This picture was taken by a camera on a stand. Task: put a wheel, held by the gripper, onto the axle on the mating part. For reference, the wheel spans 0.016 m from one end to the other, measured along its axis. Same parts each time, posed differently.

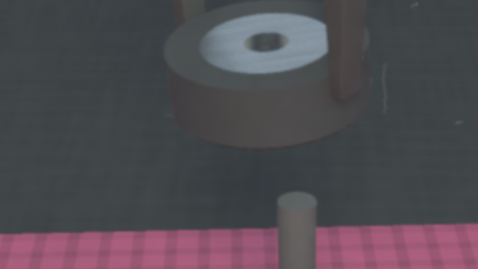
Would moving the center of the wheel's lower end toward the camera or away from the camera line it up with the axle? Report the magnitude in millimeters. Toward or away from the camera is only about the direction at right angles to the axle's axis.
Toward, 6 mm

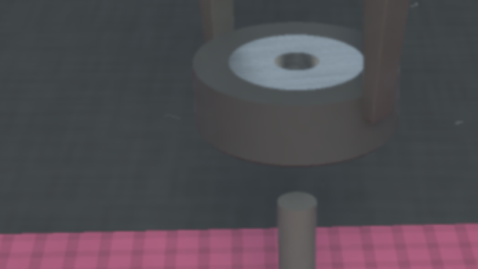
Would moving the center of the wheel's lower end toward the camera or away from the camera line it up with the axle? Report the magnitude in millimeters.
0 mm
